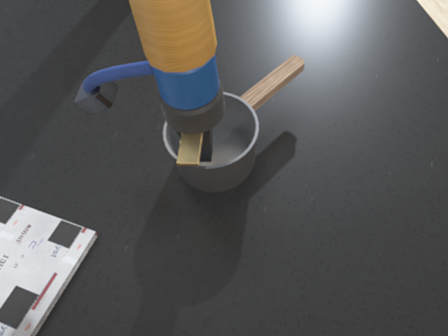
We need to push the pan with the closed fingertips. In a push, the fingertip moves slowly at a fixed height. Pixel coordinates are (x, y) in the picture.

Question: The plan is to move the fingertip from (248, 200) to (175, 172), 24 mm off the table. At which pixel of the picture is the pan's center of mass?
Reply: (218, 142)

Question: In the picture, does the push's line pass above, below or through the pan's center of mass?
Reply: Below it

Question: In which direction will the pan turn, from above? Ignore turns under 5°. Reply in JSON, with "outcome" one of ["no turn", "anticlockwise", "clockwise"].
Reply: {"outcome": "clockwise"}
